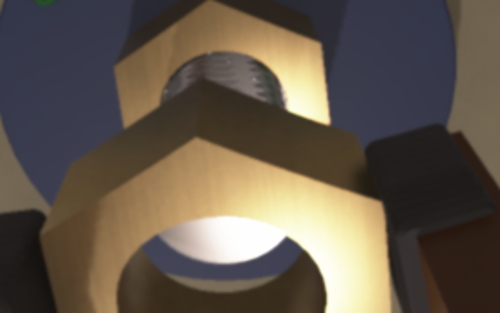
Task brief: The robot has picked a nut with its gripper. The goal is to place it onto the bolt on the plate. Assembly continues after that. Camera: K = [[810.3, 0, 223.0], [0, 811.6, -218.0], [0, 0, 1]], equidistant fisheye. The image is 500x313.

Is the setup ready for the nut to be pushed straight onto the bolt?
Yes. It's lined up and straight, so slide it straight on.
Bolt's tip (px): (222, 201)
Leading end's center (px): (222, 222)
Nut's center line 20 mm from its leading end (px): (222, 302)

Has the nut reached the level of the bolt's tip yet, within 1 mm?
No
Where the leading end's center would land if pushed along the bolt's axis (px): (223, 200)
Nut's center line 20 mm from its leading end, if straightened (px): (221, 302)
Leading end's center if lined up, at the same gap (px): (222, 222)
